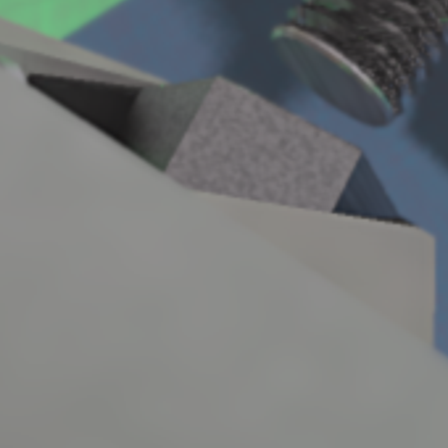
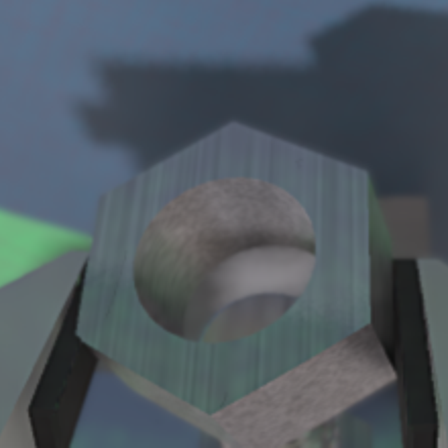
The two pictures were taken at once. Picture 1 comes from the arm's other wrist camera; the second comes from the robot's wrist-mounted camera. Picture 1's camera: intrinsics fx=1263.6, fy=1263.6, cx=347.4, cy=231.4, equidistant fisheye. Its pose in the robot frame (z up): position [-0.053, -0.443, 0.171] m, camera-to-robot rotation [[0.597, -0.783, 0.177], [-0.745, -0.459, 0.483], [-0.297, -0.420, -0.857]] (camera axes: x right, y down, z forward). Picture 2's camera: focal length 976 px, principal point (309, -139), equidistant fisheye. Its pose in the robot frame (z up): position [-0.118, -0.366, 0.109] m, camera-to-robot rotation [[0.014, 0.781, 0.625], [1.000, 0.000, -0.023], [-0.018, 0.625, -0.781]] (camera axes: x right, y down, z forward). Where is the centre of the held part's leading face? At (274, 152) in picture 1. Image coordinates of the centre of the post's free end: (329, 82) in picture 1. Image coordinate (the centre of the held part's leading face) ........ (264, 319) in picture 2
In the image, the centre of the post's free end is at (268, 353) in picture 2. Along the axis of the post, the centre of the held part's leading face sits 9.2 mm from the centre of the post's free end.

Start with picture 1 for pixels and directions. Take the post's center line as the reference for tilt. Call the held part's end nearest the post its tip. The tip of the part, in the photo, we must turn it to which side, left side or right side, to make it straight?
right
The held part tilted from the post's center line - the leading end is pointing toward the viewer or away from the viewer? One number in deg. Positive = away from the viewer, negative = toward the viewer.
7.4
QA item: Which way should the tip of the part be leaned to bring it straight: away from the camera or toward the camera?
The tip should be leaned 7.4° toward the camera.
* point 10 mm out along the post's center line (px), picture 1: (269, 158)
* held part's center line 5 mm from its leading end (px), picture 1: (251, 194)
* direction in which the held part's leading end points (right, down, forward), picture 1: [0.42, -0.86, 0.28]
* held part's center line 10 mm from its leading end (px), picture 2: (234, 274)
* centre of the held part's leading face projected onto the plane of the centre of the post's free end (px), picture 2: (268, 354)
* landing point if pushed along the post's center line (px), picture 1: (329, 82)
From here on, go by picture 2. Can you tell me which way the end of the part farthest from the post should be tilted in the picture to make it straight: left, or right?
Right
